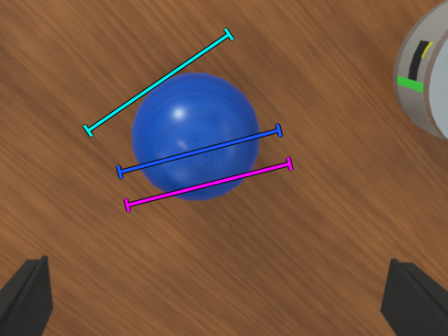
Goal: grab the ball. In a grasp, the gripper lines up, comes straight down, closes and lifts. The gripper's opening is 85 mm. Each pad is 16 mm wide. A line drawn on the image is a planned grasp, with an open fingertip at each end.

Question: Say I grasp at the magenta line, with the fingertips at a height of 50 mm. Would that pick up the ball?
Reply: No
